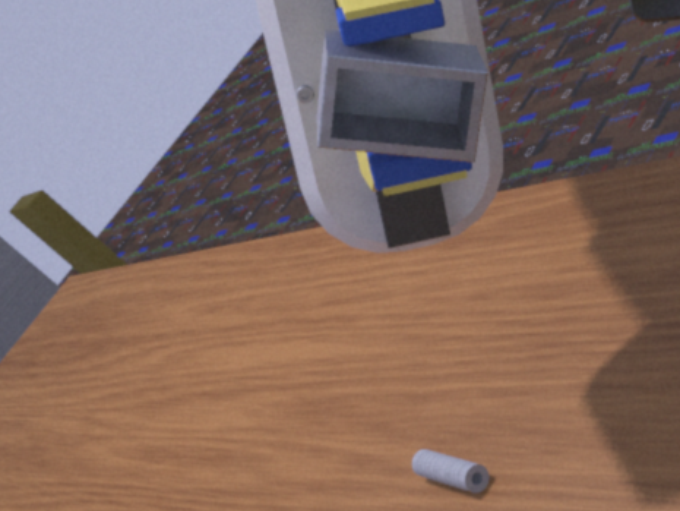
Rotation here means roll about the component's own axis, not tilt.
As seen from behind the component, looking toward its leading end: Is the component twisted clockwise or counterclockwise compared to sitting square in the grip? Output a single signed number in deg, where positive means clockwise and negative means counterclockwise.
-18
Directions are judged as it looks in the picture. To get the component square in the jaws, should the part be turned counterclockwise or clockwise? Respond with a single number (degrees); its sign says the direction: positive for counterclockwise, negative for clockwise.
18
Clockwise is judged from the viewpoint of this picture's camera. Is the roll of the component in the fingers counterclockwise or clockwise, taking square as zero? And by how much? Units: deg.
18° clockwise
